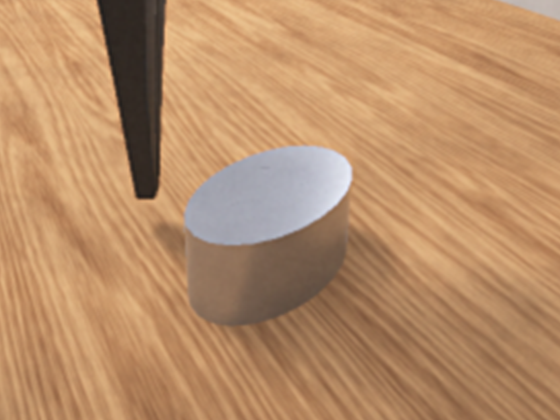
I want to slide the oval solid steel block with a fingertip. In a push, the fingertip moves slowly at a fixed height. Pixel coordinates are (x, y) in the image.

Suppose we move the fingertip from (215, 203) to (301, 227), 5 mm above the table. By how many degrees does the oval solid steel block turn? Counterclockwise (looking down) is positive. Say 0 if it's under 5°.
-32
